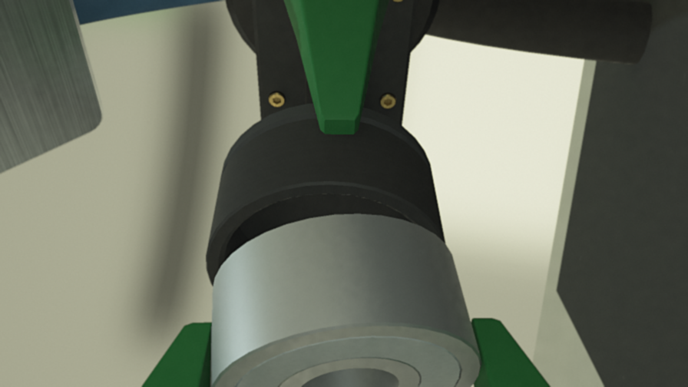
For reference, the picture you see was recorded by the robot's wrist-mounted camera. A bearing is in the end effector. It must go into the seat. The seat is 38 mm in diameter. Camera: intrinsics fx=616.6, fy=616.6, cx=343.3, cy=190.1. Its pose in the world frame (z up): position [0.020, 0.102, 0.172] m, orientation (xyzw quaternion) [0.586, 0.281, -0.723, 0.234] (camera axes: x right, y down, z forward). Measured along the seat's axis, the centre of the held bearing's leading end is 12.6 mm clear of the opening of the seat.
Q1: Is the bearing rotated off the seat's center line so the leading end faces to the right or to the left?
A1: left
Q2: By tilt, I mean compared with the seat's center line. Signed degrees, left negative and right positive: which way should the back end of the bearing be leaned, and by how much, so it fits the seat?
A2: -5.6°
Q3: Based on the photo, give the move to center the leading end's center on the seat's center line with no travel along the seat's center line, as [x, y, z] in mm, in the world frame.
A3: [0.3, -11.3, 1.5]
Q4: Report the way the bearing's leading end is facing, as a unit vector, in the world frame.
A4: [-0.94, 0.13, 0.31]
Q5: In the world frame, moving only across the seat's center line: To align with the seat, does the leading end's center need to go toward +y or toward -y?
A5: -y
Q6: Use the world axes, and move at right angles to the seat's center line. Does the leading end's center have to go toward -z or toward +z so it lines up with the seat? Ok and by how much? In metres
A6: 0.0015 m +z
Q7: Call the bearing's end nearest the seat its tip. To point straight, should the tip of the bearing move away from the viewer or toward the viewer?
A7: away
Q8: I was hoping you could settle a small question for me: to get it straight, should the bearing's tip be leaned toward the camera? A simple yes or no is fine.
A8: No
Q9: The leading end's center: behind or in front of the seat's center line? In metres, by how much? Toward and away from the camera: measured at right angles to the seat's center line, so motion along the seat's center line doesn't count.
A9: 0.0113 m in front
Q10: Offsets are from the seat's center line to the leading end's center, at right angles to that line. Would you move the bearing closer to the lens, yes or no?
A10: No
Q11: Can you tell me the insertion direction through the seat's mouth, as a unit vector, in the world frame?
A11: [-0.97, 0.00, 0.22]
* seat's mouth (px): (327, 272)
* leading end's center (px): (335, 288)
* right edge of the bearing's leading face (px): (453, 277)
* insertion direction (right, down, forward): [-0.02, -0.68, 0.73]
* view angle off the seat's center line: 50.4°
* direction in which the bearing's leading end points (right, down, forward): [-0.12, -0.76, 0.64]
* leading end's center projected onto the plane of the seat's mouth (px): (334, 229)
